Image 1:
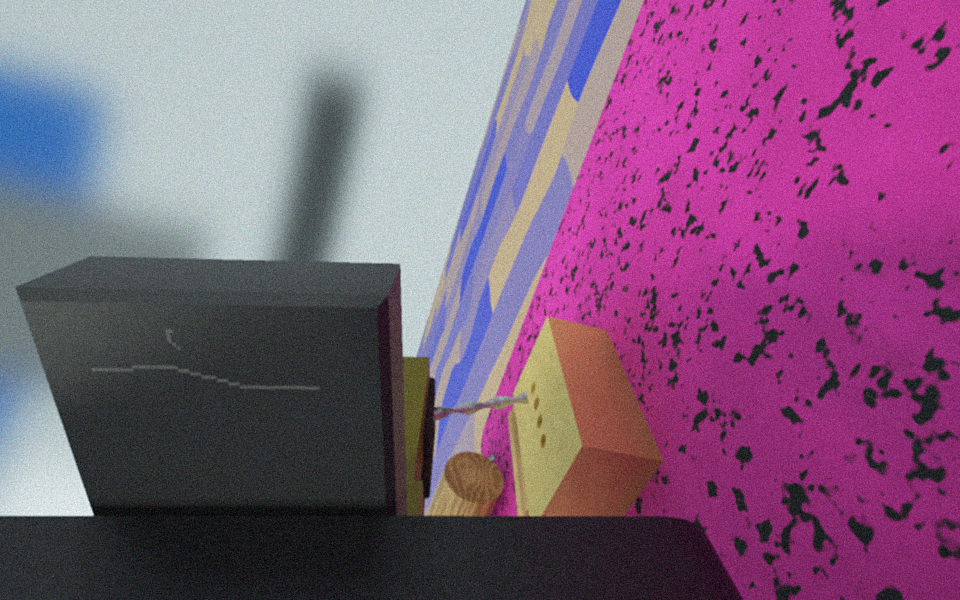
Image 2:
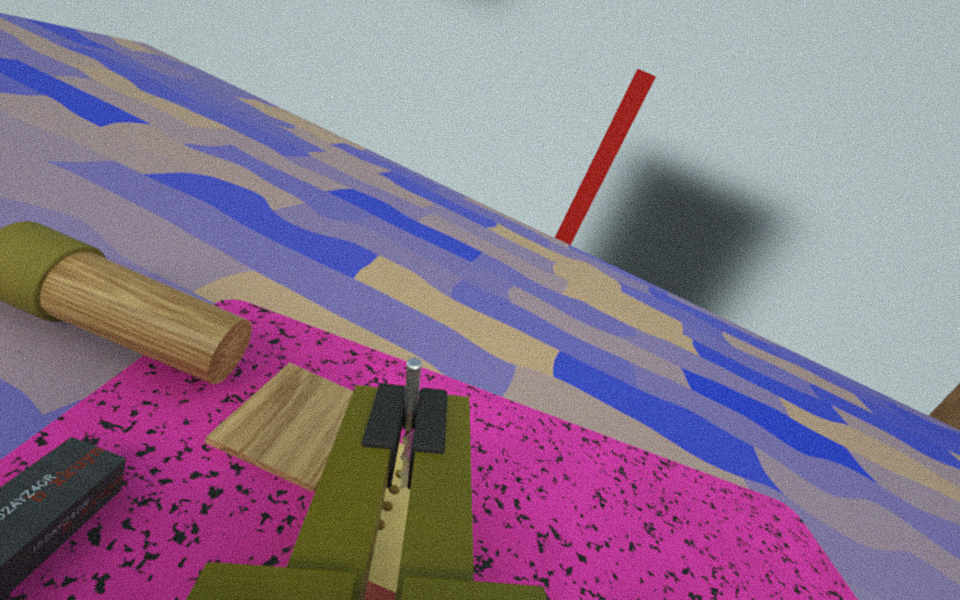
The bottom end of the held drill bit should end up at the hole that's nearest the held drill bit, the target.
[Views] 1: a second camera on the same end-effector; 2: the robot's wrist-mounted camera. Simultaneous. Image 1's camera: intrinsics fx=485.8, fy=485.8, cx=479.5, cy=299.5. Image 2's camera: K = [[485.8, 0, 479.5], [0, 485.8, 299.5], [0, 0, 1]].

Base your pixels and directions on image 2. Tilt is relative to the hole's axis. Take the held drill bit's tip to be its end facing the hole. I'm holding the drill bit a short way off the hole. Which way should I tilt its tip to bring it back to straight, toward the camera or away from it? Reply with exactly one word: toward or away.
toward

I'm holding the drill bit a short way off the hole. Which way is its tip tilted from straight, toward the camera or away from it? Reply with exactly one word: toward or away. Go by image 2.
away

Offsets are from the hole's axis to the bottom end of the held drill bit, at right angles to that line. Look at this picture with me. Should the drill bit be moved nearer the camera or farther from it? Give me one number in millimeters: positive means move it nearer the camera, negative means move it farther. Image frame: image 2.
-0.9 mm

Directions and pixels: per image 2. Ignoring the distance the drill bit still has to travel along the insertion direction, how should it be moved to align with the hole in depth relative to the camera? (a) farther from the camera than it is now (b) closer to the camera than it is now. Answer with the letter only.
a

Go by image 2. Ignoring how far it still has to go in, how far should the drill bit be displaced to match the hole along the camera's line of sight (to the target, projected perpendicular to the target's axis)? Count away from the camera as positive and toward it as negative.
+0.9 mm

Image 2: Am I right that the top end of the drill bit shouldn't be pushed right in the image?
No

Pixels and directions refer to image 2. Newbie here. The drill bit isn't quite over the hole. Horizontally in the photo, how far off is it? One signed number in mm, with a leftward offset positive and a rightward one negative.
-2.2 mm
